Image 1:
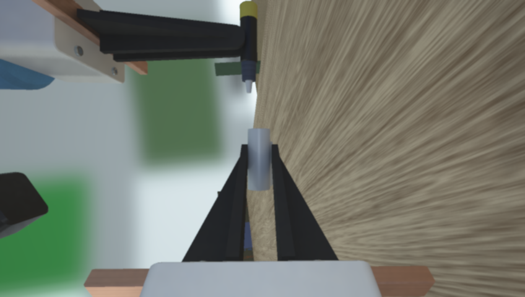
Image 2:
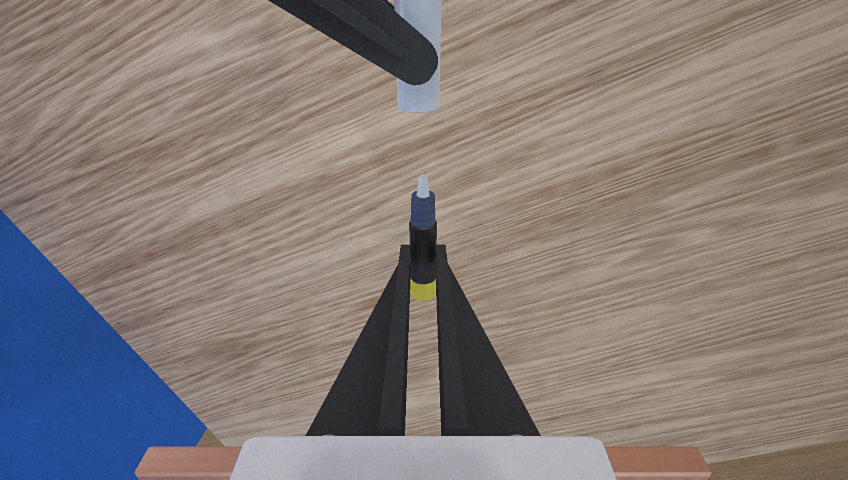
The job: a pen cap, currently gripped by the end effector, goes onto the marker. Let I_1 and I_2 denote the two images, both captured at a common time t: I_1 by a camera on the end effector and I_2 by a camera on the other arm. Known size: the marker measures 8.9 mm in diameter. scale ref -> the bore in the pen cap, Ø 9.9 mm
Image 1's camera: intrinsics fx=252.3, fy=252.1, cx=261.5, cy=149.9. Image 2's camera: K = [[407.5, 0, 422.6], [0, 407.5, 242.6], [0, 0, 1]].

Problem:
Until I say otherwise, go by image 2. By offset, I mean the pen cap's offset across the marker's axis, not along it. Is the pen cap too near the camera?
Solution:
No
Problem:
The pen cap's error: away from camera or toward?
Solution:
Away from the camera.
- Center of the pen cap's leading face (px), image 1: [258, 129]
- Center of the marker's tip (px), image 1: [249, 92]
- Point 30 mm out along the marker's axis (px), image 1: [249, 144]
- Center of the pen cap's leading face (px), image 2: [418, 107]
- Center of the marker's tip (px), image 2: [423, 176]
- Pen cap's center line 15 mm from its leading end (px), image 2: [418, 55]
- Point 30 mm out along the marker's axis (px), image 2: [422, 81]
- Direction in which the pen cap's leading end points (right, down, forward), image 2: [0.00, 0.84, 0.55]
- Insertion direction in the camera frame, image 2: [0.00, 0.84, 0.55]
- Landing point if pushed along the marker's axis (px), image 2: [419, 169]
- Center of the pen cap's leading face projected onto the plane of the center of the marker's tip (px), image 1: [258, 92]
